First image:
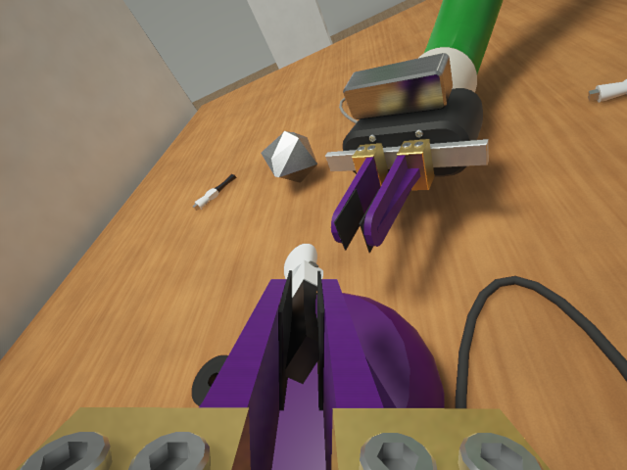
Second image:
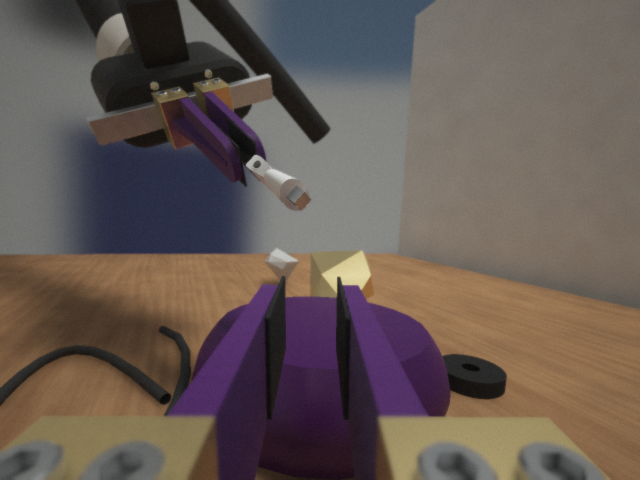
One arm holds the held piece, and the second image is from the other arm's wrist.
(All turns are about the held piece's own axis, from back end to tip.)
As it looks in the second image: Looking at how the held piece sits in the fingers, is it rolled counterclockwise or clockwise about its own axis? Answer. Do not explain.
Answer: counterclockwise
